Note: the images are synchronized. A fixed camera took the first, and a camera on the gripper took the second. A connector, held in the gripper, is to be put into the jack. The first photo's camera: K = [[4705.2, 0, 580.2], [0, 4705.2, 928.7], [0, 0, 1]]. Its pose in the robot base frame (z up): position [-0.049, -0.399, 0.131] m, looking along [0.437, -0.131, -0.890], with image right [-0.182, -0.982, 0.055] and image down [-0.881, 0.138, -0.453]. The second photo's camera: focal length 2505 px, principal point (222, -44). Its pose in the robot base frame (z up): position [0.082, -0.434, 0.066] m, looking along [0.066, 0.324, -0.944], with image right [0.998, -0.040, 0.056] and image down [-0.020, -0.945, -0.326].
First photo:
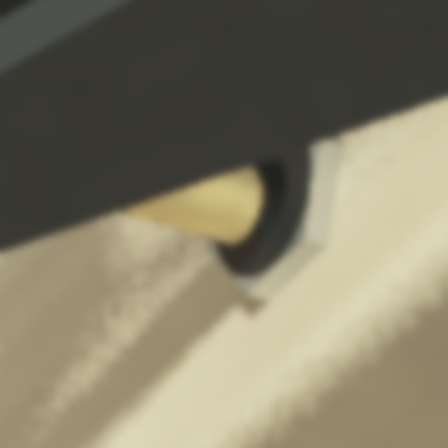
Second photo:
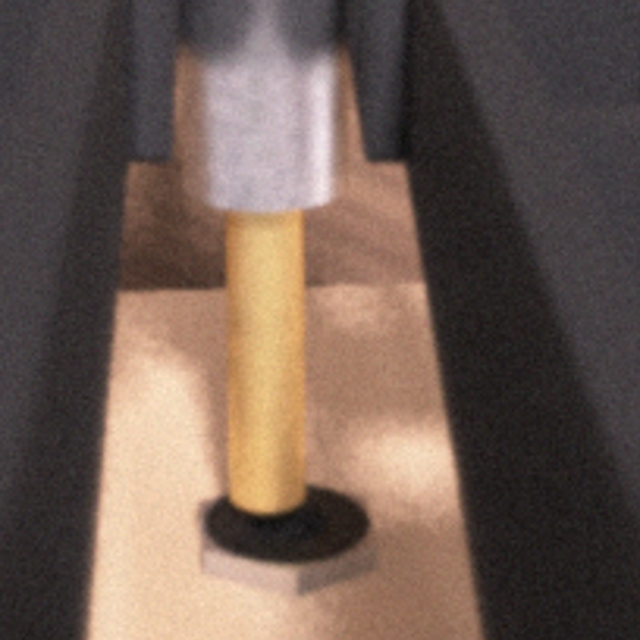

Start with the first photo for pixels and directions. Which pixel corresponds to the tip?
(247, 206)
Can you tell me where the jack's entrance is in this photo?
(262, 194)
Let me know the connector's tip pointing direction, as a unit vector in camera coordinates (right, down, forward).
[0.79, 0.12, 0.60]
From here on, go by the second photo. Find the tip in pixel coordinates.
(267, 504)
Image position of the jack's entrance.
(286, 522)
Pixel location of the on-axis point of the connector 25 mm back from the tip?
(263, 52)
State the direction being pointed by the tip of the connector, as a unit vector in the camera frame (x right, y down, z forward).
[0.01, 0.97, 0.25]
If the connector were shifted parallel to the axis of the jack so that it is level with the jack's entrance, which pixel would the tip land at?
(267, 522)
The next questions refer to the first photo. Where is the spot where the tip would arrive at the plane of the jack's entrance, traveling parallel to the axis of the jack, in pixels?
(264, 211)
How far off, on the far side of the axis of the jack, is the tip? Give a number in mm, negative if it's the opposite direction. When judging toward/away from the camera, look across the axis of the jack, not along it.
-1
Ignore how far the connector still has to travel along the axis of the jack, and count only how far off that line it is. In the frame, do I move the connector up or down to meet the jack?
up
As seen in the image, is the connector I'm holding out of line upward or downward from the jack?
downward
